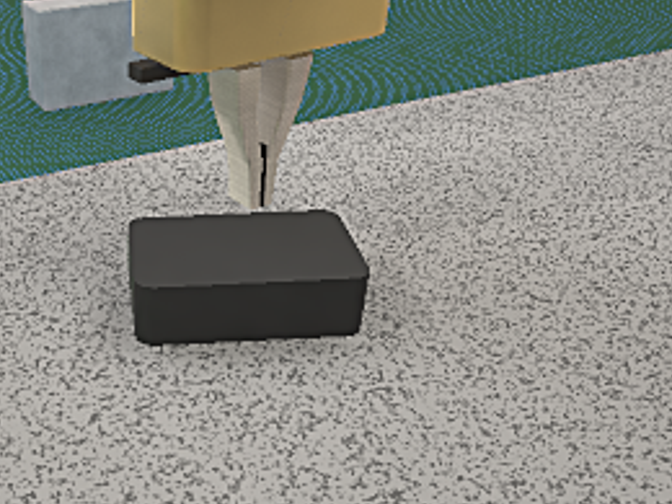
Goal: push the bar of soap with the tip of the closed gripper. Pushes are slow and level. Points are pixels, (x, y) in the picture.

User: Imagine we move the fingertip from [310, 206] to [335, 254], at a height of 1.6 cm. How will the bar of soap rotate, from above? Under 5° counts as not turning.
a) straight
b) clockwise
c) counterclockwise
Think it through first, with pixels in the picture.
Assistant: In the picture, it goes mostly down.
The center of mass is at [240, 274]. Projected to the push's height, it's at [241, 266].
The push's line passes right of the center of mass.
Pushing down, right of the center of mass, turns it clockwise.
Answer: b
